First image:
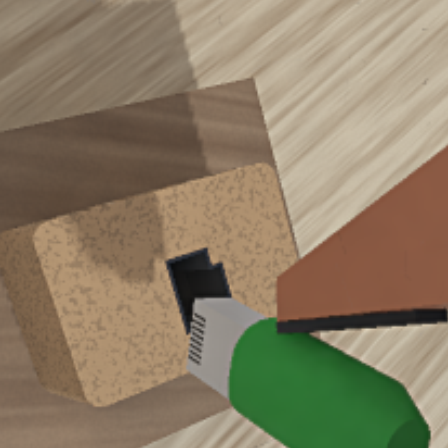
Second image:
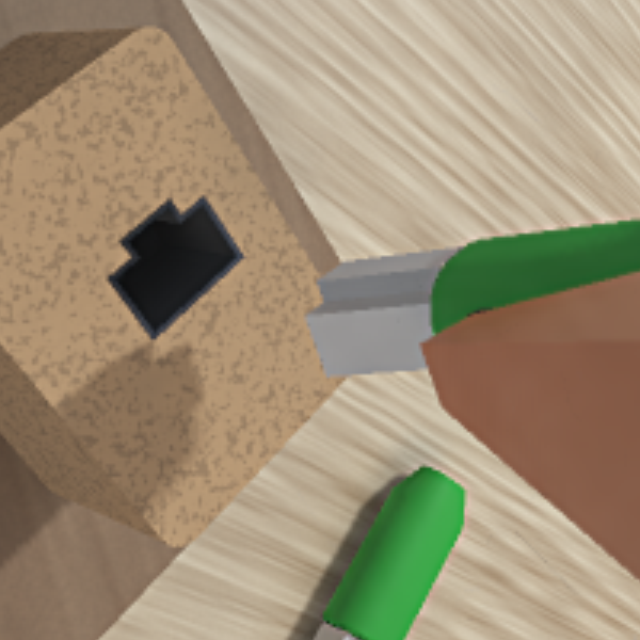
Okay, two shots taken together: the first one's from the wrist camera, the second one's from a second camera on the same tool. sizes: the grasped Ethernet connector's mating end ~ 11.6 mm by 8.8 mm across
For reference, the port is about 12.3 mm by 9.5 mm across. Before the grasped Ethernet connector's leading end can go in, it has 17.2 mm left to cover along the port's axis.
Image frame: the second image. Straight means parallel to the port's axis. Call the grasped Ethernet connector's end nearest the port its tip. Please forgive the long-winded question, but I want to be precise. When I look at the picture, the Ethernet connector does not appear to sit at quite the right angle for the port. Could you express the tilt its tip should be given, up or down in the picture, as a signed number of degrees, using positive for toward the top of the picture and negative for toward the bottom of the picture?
+13°
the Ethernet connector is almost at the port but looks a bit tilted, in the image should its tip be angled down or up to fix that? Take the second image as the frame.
its tip should be angled up.
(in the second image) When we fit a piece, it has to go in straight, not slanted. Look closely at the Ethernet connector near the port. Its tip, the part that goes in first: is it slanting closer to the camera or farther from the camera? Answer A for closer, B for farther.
A
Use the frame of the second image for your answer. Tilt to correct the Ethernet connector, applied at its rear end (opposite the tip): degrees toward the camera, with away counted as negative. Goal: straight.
12°
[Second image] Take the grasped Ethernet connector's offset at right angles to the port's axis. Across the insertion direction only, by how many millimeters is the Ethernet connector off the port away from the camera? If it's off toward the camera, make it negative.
+9.3 mm
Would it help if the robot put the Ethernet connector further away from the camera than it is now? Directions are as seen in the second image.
No
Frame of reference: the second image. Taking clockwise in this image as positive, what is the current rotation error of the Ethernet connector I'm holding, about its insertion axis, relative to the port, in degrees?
+17°
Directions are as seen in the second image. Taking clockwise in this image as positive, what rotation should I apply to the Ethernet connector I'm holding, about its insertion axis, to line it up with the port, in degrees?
-17°
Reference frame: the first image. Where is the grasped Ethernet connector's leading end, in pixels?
(207, 332)
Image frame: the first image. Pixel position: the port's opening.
(196, 290)
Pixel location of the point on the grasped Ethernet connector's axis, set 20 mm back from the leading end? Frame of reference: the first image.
(281, 378)
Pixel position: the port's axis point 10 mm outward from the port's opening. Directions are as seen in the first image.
(223, 290)
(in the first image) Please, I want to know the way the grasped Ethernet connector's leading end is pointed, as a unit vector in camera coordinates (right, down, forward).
[-0.60, -0.35, 0.72]
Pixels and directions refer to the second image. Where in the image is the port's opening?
(178, 267)
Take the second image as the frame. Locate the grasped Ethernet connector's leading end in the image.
(346, 321)
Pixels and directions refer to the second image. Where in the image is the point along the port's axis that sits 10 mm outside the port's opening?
(233, 277)
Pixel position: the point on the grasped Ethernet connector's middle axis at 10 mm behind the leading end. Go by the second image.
(428, 313)
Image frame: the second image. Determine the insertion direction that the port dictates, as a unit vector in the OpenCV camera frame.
[-0.75, -0.08, 0.66]
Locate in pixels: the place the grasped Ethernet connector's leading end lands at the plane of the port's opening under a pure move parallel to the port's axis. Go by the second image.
(247, 301)
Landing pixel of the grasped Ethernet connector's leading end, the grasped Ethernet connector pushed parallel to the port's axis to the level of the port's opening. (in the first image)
(162, 328)
